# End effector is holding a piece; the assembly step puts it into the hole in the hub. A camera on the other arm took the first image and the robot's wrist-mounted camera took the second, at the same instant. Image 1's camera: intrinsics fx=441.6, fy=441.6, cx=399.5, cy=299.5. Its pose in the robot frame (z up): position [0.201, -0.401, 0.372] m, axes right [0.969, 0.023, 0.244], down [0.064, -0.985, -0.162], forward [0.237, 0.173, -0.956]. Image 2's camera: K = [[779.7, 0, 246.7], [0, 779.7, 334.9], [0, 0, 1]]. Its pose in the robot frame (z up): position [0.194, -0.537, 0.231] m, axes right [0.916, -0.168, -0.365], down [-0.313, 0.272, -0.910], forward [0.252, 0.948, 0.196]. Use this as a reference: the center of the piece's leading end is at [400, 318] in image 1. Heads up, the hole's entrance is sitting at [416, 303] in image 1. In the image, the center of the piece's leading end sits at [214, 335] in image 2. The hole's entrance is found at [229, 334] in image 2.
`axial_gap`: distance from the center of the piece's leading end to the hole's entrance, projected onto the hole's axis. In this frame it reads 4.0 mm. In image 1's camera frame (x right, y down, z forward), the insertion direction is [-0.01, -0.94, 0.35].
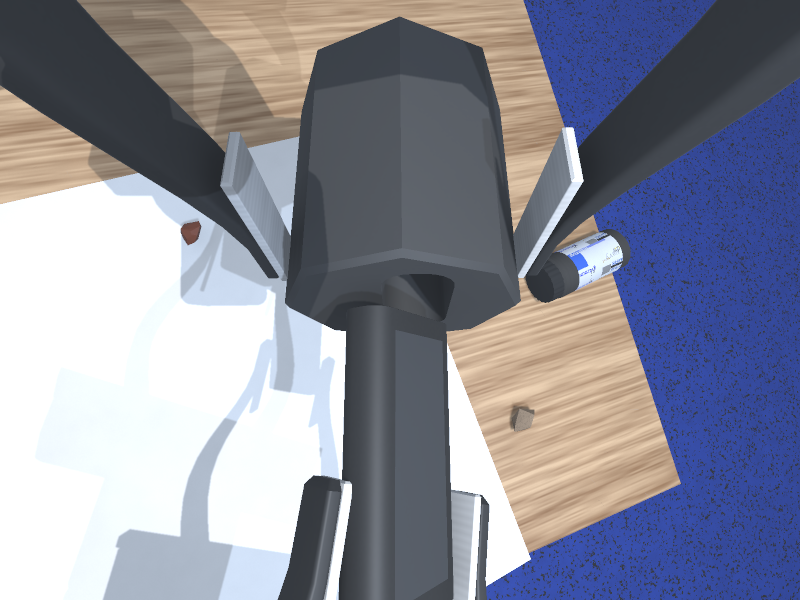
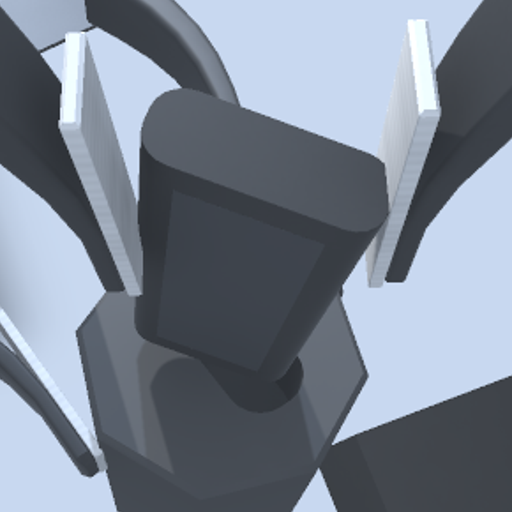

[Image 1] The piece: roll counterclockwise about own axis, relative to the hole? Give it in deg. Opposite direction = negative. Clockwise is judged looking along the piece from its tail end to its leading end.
35

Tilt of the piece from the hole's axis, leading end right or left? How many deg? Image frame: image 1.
Right, 1 deg

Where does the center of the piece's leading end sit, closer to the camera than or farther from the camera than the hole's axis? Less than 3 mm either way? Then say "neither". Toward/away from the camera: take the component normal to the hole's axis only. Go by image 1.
neither

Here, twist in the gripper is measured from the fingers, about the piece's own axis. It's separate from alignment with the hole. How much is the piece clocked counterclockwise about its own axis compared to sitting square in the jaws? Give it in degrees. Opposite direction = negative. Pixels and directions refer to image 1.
-19

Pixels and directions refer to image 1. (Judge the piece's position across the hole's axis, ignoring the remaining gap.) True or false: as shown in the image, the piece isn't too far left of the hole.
False

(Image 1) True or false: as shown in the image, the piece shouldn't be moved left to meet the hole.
True

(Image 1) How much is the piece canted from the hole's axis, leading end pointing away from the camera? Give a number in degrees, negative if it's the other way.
-6

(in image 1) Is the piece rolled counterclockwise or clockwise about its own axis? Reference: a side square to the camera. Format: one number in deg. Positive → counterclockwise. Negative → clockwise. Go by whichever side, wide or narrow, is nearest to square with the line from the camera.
36
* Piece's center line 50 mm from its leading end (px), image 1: [400, 536]
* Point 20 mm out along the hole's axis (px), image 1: [418, 381]
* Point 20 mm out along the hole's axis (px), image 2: [236, 287]
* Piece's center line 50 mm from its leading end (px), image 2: [251, 216]
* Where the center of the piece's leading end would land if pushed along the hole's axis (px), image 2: [213, 343]
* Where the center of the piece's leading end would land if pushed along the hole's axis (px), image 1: [400, 303]

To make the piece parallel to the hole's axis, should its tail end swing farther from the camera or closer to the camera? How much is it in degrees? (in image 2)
Farther, 5 deg

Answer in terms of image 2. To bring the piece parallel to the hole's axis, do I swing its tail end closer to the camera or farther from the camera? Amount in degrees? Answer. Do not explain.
Farther, 5 deg
